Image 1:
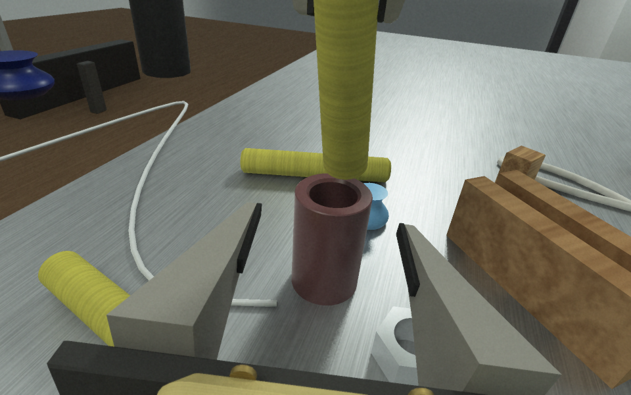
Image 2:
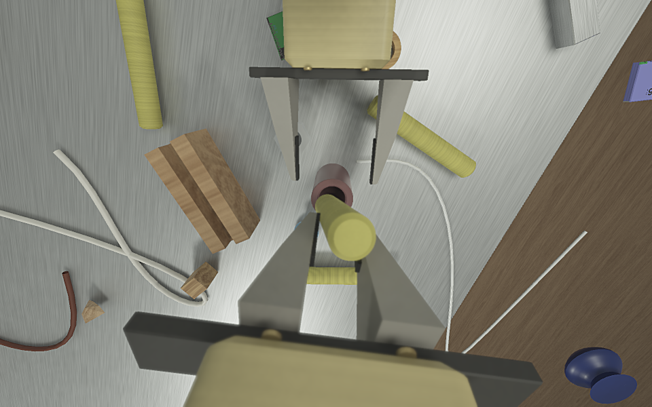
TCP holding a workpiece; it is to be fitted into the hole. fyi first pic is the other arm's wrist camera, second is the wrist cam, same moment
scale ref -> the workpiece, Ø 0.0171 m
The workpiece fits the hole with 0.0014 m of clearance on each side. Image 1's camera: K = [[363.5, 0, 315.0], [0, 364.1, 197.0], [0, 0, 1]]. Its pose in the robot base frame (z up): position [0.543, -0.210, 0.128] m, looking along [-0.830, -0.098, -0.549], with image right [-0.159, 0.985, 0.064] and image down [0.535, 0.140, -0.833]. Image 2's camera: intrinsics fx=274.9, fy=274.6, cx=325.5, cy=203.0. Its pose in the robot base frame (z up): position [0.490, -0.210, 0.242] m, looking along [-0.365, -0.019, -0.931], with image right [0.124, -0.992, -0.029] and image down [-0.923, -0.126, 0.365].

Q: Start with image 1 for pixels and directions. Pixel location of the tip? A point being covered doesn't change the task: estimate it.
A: [345, 167]
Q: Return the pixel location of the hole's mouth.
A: [333, 192]
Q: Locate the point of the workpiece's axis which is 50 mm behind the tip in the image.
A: [345, 42]
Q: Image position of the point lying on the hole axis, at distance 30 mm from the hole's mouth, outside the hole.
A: [341, 122]
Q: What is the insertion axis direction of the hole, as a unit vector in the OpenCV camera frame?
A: [-0.06, 0.83, 0.55]
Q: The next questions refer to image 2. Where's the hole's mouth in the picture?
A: [332, 199]
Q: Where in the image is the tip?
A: [326, 206]
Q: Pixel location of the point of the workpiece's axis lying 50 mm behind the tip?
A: [335, 216]
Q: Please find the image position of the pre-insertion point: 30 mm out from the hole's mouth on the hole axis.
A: [331, 215]
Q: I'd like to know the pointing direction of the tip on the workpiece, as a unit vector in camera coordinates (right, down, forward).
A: [-0.08, -0.10, 0.99]
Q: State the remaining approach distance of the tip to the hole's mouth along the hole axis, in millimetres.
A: 11.2 mm
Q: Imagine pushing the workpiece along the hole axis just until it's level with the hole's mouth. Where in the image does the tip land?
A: [327, 200]
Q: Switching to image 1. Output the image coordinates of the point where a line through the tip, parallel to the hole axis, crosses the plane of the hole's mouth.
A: [342, 191]
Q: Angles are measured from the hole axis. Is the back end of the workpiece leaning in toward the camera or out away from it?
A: toward
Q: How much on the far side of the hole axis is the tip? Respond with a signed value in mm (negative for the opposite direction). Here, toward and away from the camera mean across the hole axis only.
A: +1.3
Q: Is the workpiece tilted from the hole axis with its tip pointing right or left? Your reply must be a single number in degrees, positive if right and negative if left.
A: +5
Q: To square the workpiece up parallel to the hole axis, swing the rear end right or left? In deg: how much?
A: Right, 5°
